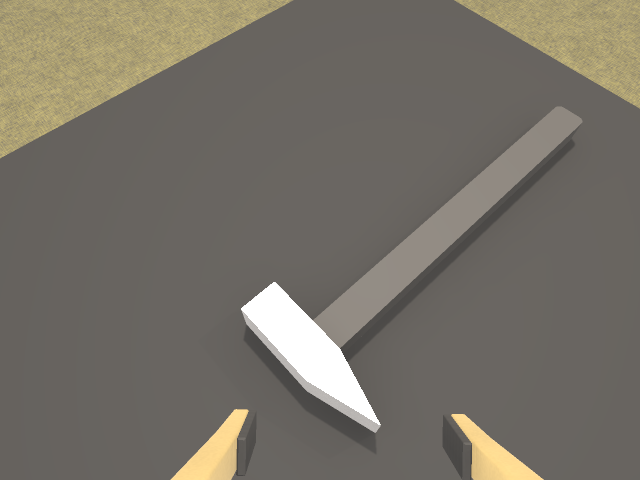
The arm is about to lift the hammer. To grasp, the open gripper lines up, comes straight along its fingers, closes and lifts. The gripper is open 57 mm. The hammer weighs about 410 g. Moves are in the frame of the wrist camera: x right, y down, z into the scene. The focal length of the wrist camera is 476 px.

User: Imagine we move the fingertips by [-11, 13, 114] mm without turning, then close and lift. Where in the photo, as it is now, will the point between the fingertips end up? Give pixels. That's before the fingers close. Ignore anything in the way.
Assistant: [316, 370]

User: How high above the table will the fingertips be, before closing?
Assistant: 12 mm

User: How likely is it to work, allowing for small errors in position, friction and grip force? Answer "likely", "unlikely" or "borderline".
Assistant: likely

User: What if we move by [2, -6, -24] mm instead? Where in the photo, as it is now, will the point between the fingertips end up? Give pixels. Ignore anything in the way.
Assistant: [362, 444]

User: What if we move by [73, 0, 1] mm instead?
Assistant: [584, 426]

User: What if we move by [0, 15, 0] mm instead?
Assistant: [349, 478]
